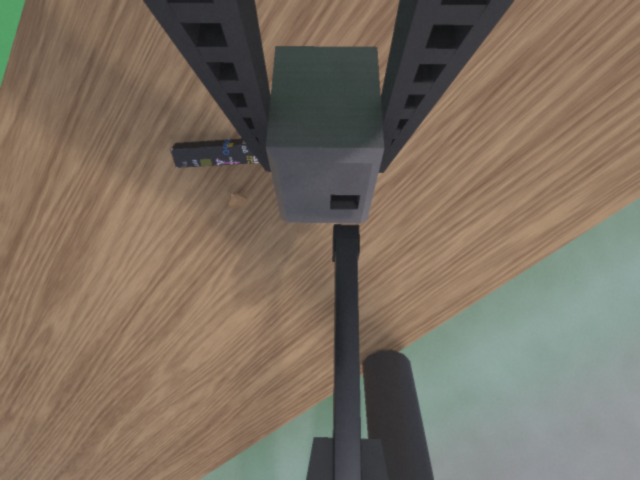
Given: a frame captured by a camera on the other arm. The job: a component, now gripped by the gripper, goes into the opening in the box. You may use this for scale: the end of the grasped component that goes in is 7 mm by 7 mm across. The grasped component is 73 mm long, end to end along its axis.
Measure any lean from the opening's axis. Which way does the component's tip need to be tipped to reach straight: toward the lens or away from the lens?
Toward the lens, by 3°.
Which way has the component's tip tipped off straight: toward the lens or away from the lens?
Away from the lens, by 3°.
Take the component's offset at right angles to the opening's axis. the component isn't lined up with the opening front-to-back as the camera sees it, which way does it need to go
forward, toward the camera
